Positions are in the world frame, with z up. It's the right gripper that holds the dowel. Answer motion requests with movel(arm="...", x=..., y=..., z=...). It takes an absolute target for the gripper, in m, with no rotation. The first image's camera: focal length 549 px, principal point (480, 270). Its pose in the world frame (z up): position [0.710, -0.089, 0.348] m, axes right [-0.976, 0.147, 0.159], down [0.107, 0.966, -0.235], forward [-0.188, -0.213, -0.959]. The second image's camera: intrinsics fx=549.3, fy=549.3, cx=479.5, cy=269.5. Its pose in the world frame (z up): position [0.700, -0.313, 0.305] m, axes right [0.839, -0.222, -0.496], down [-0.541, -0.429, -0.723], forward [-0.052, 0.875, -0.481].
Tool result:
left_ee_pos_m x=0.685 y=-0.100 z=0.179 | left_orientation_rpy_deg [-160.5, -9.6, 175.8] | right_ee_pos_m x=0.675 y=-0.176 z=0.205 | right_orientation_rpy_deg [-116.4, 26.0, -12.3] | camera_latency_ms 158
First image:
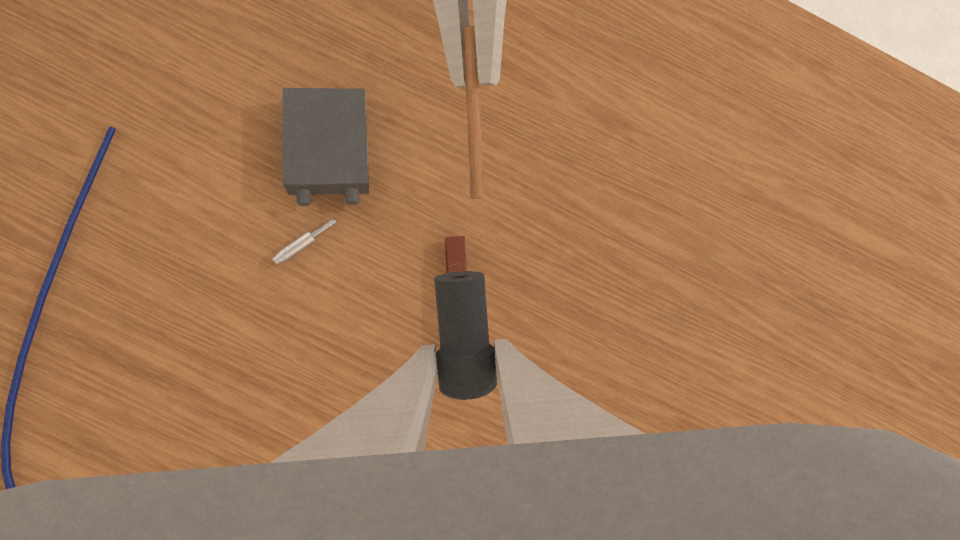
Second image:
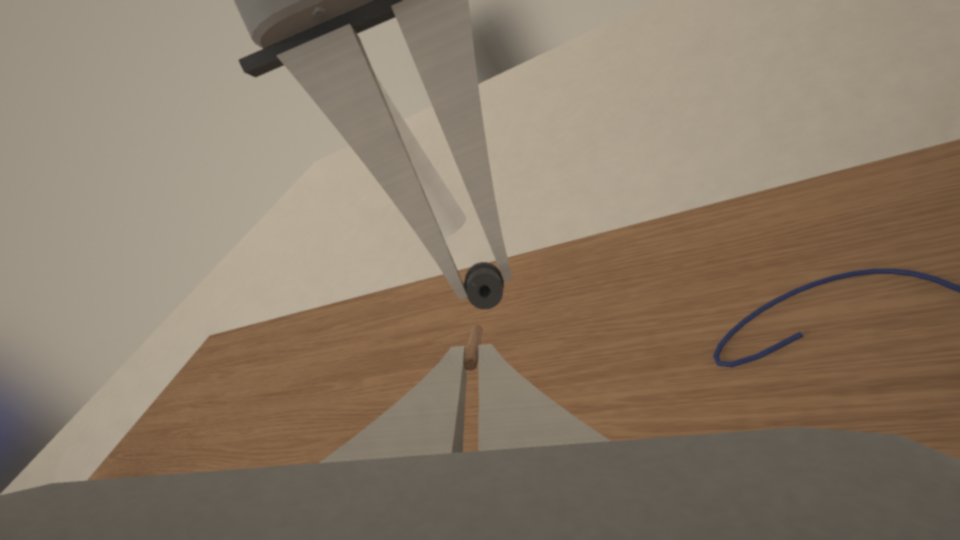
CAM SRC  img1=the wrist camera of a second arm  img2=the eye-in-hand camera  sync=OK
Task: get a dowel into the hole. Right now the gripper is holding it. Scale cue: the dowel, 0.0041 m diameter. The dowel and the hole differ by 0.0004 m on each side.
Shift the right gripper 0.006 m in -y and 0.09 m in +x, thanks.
movel(arm="right", x=0.765, y=-0.182, z=0.205)

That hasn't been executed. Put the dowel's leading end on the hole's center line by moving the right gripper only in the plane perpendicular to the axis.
movel(arm="right", x=0.684, y=-0.173, z=0.212)
